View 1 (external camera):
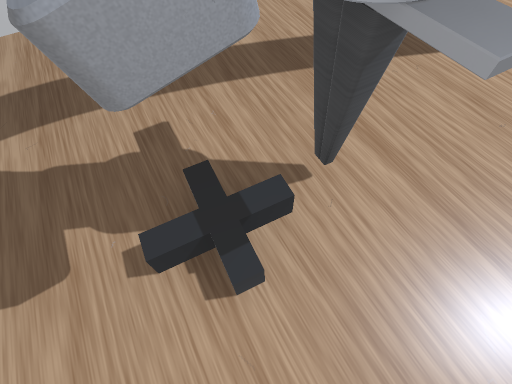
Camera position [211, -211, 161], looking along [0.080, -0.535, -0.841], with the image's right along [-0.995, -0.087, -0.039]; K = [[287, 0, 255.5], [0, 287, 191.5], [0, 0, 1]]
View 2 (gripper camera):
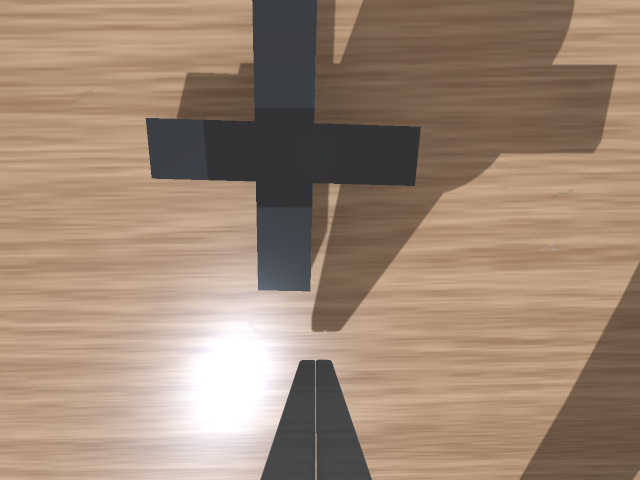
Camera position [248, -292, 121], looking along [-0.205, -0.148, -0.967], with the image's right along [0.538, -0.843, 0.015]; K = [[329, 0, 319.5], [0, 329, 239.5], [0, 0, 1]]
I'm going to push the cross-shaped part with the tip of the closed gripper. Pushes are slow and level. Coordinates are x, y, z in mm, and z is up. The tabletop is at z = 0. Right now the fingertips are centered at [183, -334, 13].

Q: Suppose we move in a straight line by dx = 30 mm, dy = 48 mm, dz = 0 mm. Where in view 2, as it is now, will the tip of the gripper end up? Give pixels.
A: [242, 234]

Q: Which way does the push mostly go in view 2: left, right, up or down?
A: up

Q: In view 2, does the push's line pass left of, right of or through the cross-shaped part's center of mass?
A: Left of it

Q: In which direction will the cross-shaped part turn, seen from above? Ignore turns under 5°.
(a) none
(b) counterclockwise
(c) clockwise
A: c
